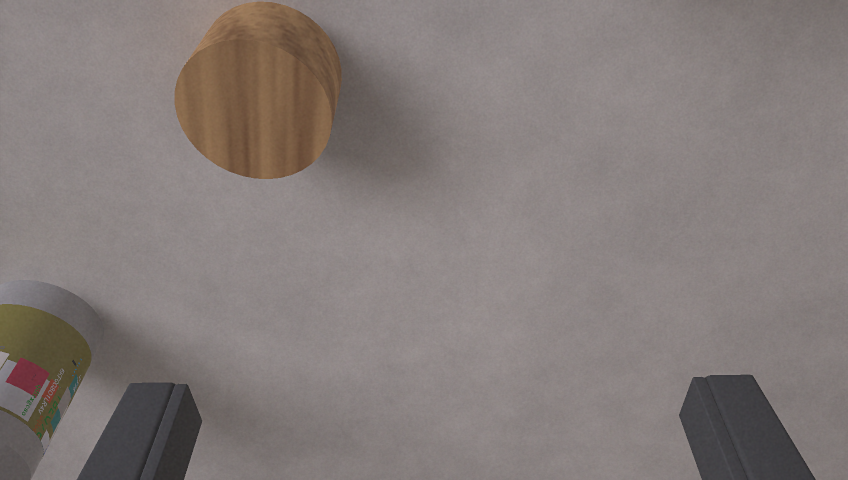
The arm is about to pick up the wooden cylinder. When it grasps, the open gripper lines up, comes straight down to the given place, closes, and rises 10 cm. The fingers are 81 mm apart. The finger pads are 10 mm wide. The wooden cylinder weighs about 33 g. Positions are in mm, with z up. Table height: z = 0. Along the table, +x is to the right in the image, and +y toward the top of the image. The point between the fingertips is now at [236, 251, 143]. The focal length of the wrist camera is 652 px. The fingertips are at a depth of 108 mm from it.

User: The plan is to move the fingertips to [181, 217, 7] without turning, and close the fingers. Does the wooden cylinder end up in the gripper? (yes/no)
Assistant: no
